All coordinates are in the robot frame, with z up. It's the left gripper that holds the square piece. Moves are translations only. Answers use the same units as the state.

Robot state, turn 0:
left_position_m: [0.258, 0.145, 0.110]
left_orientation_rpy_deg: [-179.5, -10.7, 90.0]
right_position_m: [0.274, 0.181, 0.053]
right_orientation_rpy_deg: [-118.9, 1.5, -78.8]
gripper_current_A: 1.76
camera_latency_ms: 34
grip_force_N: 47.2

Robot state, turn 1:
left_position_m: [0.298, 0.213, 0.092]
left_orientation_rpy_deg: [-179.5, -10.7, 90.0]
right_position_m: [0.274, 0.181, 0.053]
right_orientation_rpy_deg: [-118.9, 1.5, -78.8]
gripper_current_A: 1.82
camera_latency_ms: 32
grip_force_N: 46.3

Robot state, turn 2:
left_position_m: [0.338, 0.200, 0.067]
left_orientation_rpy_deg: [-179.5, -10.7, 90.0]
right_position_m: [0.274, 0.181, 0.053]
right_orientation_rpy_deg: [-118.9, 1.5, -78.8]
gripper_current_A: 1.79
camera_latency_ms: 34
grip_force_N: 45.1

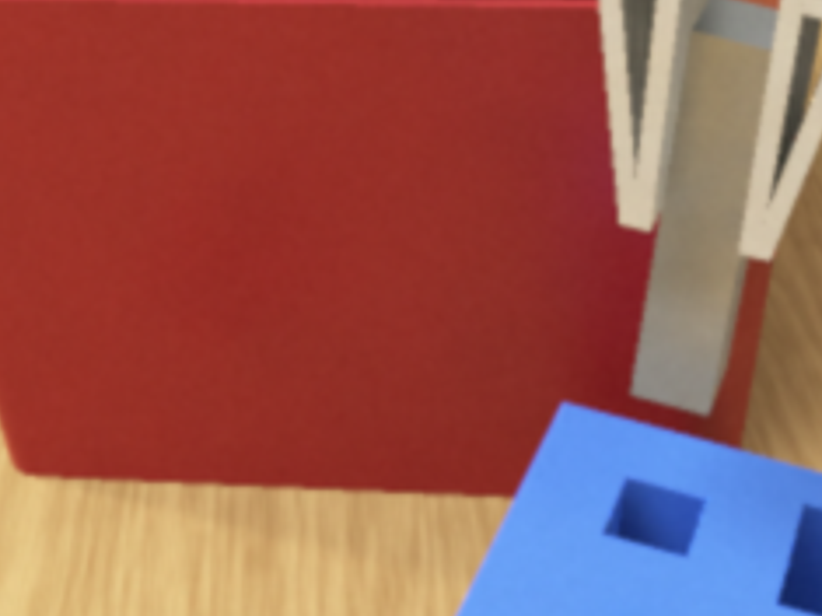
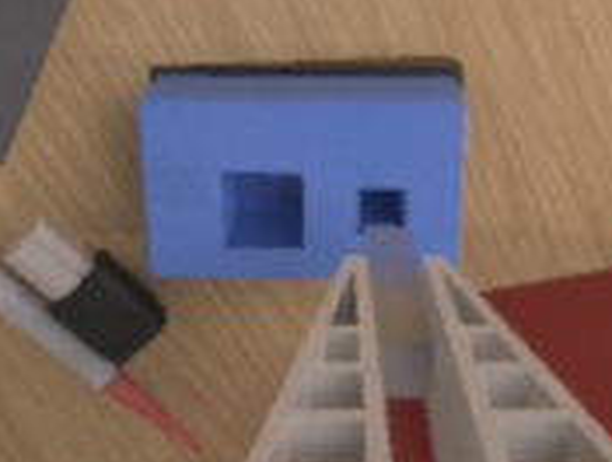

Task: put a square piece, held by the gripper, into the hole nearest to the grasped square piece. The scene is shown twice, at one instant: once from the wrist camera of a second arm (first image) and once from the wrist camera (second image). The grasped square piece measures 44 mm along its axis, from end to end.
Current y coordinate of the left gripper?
0.200 m
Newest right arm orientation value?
[-118.9, 1.5, -78.8]
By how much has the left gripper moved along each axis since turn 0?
[0.080, 0.055, -0.043]
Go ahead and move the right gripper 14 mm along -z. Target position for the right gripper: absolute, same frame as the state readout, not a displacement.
[0.274, 0.181, 0.039]
